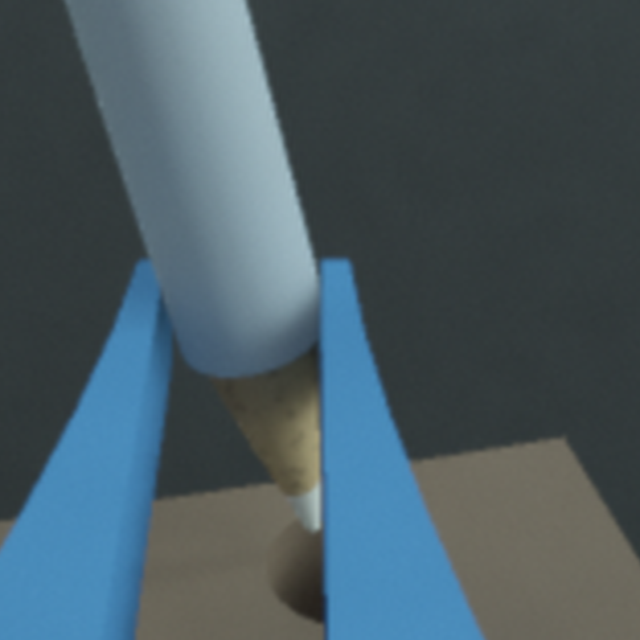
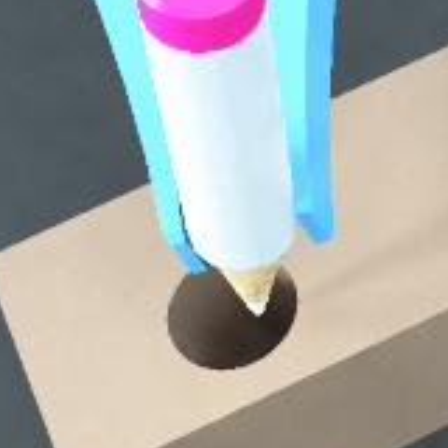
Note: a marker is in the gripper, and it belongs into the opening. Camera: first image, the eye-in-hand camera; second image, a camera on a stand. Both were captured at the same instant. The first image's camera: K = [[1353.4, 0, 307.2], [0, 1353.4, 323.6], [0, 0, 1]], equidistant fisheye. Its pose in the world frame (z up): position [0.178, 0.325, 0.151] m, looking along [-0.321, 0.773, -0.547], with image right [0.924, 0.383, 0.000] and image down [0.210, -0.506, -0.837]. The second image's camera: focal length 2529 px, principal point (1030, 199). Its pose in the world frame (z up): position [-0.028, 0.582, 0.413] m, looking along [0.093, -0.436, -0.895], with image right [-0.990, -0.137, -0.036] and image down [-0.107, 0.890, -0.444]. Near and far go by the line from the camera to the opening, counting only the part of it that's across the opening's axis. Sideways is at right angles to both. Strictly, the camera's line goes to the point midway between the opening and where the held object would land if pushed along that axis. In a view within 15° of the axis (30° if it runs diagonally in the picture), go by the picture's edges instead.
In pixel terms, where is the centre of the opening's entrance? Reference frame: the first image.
(355, 564)
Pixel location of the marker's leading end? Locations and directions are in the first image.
(313, 527)
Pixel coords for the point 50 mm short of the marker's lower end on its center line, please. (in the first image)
(202, 158)
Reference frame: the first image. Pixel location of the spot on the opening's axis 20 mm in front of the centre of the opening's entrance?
(359, 432)
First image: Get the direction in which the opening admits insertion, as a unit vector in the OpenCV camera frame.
[0.00, 0.84, 0.55]
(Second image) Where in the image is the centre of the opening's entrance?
(232, 309)
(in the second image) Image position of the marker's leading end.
(258, 310)
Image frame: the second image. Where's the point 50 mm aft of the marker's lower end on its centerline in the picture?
(229, 153)
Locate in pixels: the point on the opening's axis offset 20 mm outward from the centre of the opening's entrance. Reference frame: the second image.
(191, 258)
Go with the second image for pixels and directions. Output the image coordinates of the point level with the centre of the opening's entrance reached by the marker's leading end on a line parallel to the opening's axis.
(265, 318)
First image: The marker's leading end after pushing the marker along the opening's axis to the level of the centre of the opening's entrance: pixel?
(313, 547)
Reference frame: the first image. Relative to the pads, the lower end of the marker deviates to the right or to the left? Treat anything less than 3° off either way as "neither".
right
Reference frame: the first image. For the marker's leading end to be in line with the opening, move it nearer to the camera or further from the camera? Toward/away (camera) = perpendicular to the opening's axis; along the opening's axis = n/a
nearer
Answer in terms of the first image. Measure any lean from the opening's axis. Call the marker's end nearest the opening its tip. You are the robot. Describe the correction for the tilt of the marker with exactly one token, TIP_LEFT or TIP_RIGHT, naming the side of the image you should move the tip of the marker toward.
TIP_LEFT
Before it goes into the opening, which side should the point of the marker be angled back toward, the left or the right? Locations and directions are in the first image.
It should be angled back toward the left.
